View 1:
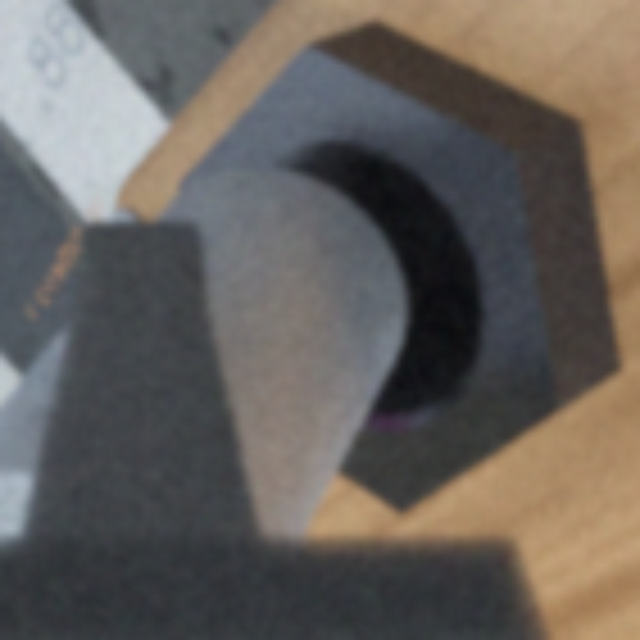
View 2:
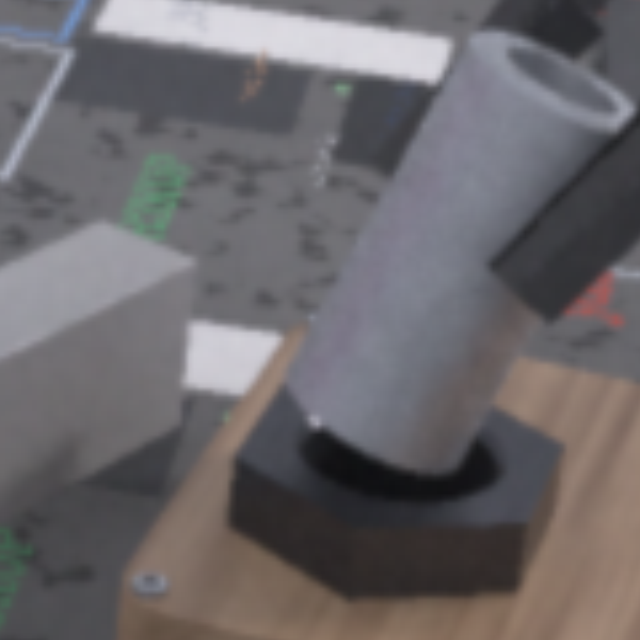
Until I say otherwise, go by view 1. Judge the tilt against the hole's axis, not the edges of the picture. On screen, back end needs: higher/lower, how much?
Higher, 16°

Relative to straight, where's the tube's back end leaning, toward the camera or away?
It's leaning toward the camera.

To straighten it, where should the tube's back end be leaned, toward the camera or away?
It should be leaned away from the camera.

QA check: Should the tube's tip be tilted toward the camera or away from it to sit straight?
The tip should be tilted 15° toward the camera.

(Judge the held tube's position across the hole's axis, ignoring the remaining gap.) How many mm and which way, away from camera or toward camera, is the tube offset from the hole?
5.3 mm away from the camera.

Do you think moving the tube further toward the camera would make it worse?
No

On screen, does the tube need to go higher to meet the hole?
No

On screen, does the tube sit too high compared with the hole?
Yes
